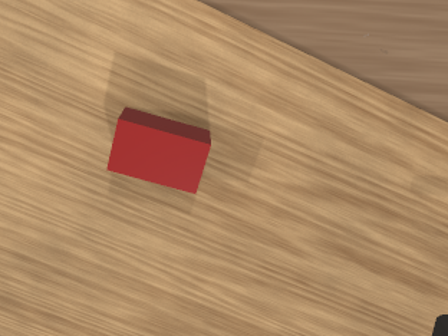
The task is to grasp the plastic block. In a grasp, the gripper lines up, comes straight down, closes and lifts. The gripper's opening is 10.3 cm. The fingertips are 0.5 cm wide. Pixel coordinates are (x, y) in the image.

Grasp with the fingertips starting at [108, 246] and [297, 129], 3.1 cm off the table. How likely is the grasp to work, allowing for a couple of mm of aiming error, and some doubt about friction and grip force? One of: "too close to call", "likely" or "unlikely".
unlikely
